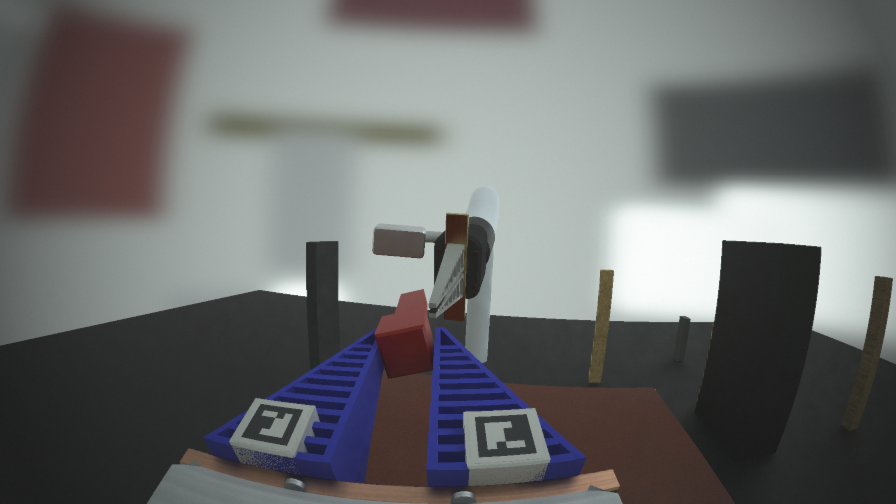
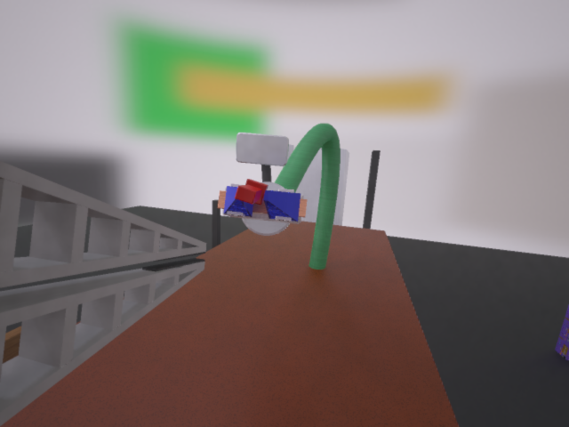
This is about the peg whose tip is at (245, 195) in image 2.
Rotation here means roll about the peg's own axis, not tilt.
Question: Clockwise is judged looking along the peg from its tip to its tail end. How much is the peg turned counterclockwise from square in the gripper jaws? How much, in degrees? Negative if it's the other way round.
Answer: -12

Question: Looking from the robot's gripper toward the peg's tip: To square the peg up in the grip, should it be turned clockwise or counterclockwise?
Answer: Clockwise

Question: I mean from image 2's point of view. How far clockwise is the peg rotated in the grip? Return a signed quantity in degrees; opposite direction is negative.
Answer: 12

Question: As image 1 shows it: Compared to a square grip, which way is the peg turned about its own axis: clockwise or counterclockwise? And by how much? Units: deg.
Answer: 12° counterclockwise
